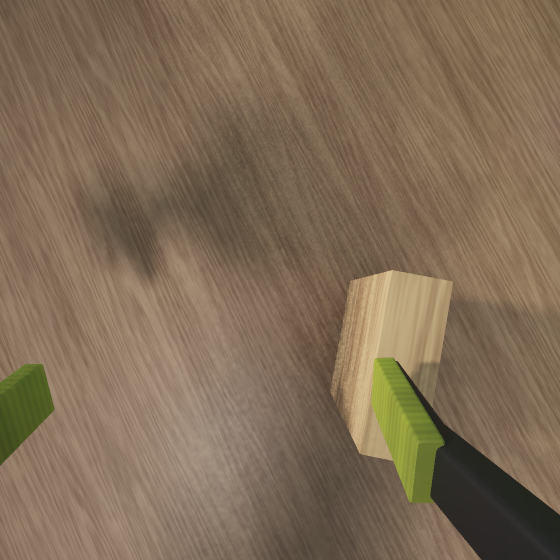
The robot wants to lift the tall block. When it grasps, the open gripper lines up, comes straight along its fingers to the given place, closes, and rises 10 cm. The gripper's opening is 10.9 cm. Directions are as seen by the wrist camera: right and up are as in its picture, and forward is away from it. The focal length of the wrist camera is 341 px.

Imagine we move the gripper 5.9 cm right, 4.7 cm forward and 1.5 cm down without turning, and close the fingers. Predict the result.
It's held firmly, and lifts cleanly.
